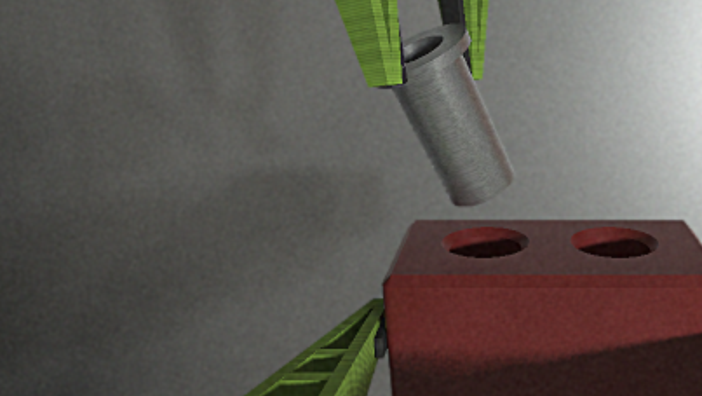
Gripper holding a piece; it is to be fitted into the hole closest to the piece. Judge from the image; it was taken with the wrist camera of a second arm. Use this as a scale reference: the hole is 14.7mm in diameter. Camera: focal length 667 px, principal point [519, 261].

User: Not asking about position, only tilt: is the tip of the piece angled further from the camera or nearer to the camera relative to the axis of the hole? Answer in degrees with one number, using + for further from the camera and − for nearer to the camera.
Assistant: 14
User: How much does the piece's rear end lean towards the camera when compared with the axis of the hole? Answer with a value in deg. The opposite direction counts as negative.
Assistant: 14
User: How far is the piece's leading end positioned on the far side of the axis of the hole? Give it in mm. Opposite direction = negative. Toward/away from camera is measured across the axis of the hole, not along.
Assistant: 2.2
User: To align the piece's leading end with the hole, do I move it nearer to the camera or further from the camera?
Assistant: Nearer
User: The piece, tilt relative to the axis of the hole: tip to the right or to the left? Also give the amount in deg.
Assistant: Right, 22 degrees
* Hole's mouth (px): [485, 241]
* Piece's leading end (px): [481, 185]
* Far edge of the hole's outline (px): [485, 229]
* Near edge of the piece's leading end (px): [485, 202]
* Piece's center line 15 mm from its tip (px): [450, 120]
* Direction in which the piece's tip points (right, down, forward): [0.36, 0.74, 0.57]
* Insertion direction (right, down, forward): [0.00, 0.93, 0.38]
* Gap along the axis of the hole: 11.1 mm
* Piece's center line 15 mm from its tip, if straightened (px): [480, 108]
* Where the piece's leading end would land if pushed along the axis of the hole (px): [482, 237]
